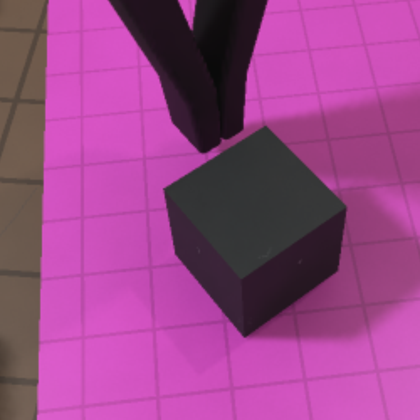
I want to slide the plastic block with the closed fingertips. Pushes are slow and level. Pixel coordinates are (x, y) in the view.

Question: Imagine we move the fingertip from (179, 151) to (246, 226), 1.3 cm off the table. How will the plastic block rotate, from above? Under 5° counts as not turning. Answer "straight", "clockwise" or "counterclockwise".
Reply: straight
